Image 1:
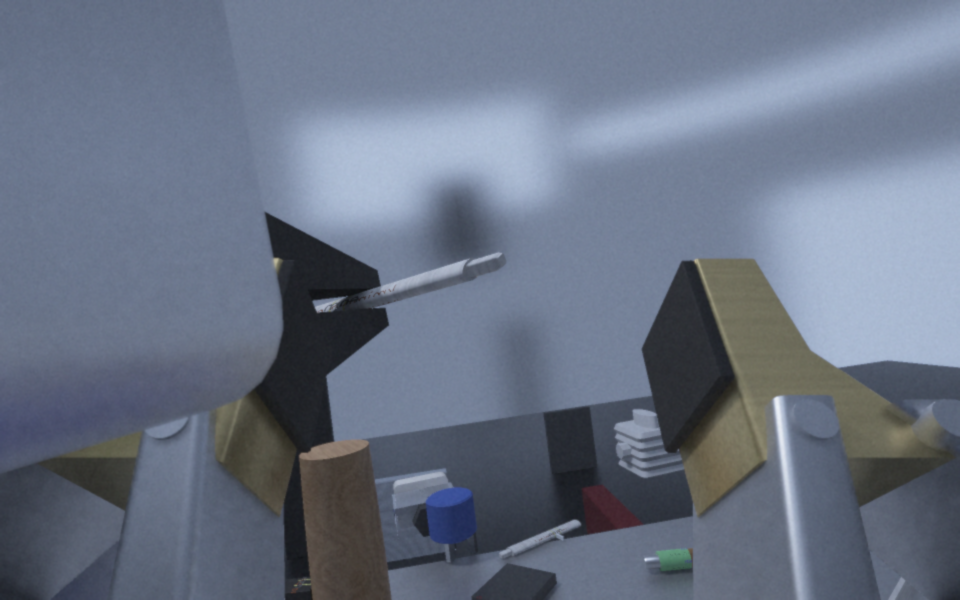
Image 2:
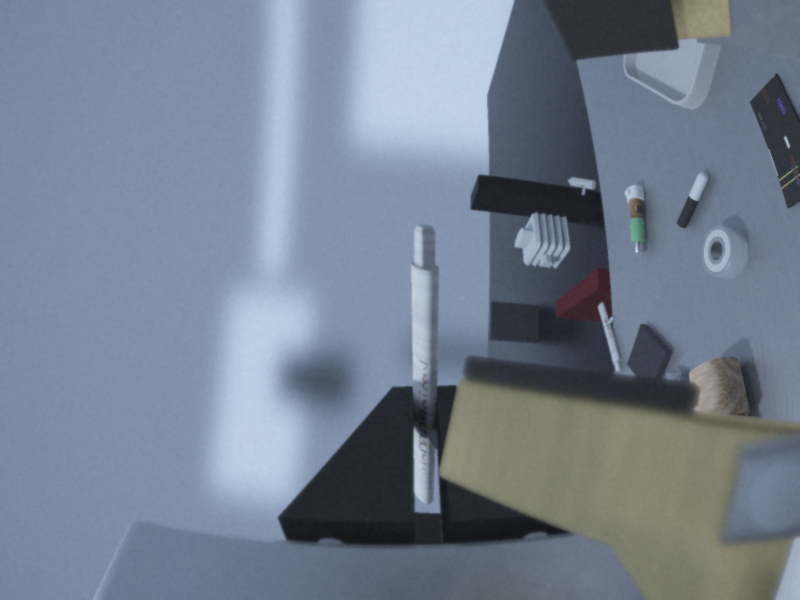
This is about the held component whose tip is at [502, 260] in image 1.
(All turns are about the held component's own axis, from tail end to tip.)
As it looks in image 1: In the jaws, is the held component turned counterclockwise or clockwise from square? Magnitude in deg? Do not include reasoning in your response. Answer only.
20° counterclockwise
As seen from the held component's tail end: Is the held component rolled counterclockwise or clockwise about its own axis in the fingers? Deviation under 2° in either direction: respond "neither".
Clockwise
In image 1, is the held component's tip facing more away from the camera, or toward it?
Toward
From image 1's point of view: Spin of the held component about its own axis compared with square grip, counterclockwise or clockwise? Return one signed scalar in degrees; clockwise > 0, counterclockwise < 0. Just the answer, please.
-20
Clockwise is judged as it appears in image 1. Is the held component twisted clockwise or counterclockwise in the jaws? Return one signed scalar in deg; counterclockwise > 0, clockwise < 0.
+20
